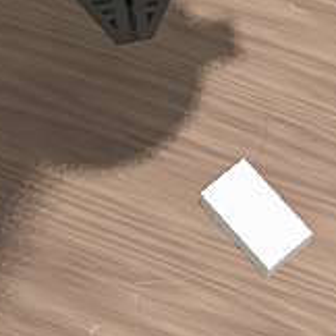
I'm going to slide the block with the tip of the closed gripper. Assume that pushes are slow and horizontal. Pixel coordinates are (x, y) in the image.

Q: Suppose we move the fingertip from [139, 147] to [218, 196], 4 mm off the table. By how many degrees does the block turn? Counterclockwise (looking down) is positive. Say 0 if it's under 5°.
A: 0
